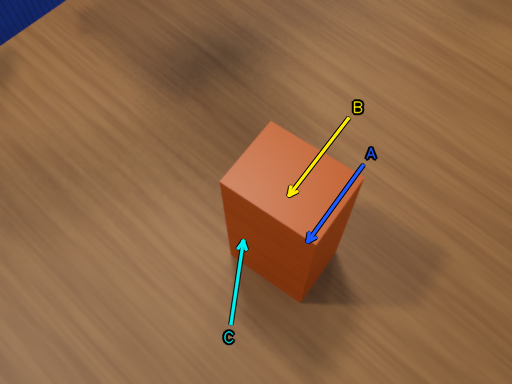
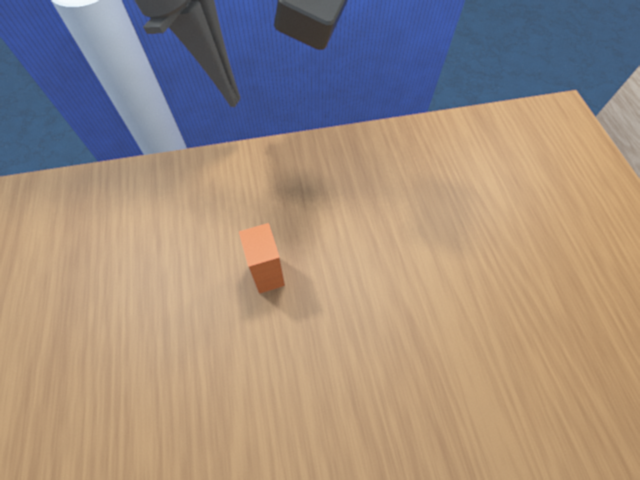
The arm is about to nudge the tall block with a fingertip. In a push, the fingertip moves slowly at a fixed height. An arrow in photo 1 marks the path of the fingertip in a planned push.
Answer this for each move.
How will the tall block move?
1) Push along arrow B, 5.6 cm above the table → It starts to tip over.
